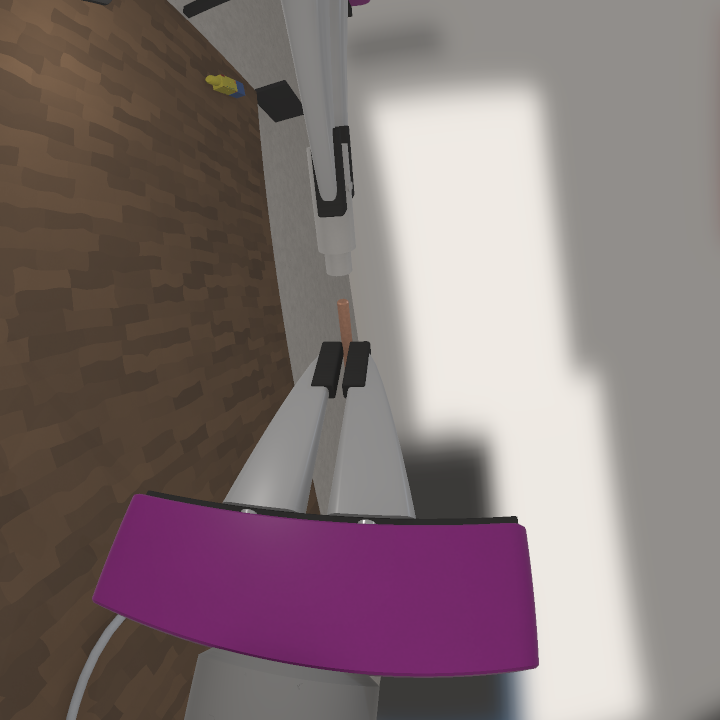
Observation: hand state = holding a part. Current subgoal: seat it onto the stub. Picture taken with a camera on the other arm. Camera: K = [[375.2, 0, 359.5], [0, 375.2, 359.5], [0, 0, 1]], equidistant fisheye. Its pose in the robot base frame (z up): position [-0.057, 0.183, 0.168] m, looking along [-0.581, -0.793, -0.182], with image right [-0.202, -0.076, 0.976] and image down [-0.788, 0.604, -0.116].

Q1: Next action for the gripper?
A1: Move the part 10.3 mm farther from the camera. Then guide it straight on.
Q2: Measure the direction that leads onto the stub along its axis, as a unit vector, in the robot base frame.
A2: [-0.99, 0.00, -0.13]
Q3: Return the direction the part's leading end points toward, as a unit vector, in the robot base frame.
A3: [-0.99, 0.01, -0.13]
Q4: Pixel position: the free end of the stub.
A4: [342, 300]
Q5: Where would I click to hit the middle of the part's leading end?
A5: [339, 271]
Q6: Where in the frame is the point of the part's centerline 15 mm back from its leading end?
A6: [335, 234]
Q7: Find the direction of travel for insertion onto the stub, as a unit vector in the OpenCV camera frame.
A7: [0.07, 0.80, 0.60]
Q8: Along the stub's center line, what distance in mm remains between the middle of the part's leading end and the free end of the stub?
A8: 17.9 mm
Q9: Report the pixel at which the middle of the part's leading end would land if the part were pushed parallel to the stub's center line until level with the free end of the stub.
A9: [343, 312]
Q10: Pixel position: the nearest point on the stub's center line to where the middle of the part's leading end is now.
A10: [338, 261]
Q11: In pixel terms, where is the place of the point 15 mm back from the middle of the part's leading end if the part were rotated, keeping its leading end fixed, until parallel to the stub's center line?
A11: [335, 234]
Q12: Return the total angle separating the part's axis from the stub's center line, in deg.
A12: 1 degree
